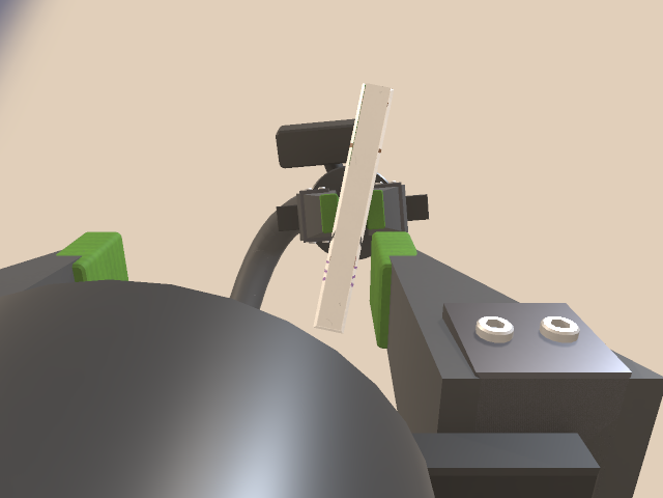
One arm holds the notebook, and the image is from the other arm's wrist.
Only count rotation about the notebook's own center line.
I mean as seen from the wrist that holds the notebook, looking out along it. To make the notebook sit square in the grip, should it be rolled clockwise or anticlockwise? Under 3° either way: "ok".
clockwise
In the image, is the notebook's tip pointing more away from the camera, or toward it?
toward
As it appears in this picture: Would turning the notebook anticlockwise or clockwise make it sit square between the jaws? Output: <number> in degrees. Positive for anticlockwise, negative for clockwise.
+16
